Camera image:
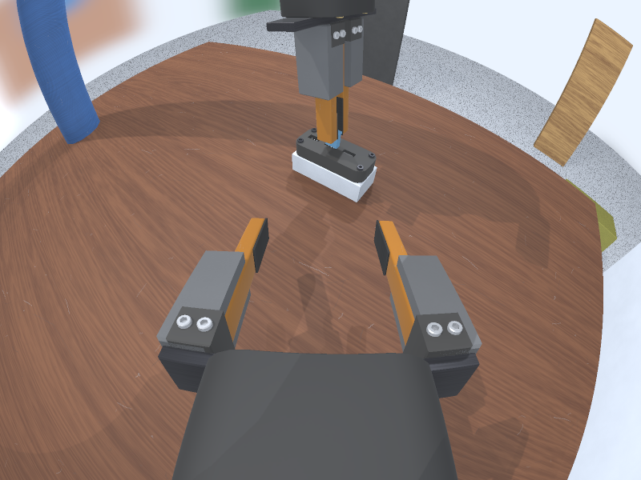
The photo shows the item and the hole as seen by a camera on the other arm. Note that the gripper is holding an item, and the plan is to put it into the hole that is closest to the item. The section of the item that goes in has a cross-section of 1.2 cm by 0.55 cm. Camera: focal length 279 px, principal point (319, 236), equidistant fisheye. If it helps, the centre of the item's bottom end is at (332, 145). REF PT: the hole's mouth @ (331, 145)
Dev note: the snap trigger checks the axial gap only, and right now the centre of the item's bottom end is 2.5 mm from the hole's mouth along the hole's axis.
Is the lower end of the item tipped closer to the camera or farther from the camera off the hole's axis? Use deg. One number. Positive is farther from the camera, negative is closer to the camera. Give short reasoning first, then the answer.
If it were straight, the item would be seen about 53° from end-on
It's seen about 50° from end-on
Its top leans 53 - 50 = 3° closer to the camera, so its lower end points farther from the camera
So: +3
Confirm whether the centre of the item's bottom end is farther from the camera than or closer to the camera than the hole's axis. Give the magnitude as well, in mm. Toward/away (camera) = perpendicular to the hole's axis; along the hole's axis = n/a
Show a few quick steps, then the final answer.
Lower end at (332, 145), hole at (331, 145)
Gap along the axis ≈ 2.5 mm
Pushed straight in, it lands at (332, 147)
Its miss has a component of 1.8 px closer to the camera
Scale that way ≈ 0.63 px/mm
Offset = 1.8 / 0.63 = 2.9 mm
So: 2.9 mm closer
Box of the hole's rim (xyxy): [324, 141, 338, 149]
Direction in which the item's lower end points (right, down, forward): [-0.04, 0.51, 0.86]
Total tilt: 4°
